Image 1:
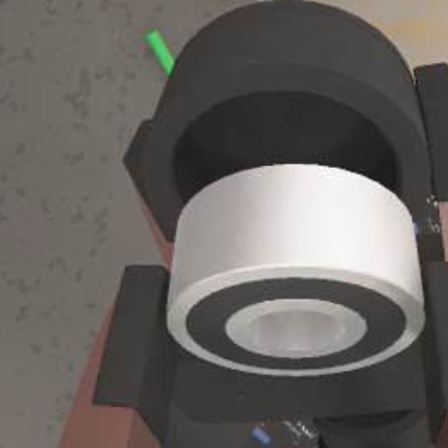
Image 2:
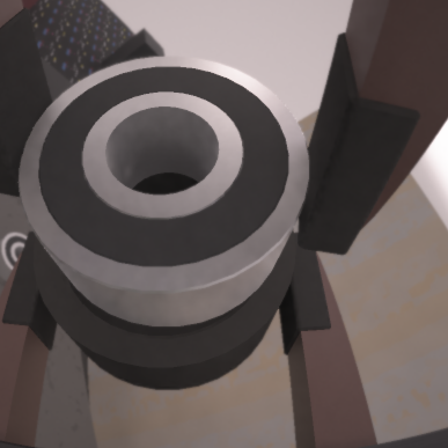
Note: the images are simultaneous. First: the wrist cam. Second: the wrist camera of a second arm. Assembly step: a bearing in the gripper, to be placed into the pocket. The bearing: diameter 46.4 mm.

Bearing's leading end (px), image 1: [295, 242]
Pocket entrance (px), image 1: [284, 187]
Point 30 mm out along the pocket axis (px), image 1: [276, 308]
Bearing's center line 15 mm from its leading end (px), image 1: [295, 311]
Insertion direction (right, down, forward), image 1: [-0.02, -0.73, 0.68]
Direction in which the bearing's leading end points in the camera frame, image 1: [-0.05, -0.80, 0.59]
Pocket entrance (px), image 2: [162, 234]
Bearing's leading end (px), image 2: [167, 209]
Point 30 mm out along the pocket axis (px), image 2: [151, 135]
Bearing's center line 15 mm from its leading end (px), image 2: [163, 162]
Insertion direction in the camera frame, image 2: [-0.01, 0.61, 0.79]
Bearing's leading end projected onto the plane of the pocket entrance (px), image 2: [170, 244]
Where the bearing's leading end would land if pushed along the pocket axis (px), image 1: [297, 194]
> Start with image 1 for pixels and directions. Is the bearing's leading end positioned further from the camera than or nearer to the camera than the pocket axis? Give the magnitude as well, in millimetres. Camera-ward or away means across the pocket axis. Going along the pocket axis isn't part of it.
Further, 1.9 mm
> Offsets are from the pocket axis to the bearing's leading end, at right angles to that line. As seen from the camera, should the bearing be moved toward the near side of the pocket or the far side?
near
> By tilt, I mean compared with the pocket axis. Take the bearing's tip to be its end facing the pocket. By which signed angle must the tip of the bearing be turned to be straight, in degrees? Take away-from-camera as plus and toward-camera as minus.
+6°
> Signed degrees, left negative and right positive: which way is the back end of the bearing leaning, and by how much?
+3°
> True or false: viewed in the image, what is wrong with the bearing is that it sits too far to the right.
True
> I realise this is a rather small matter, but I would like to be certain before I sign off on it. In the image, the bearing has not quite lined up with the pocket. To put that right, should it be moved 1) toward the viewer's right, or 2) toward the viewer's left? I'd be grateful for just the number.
2
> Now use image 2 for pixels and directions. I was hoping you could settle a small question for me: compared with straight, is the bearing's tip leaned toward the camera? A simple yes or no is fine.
No
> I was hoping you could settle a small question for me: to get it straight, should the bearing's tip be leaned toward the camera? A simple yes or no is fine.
Yes
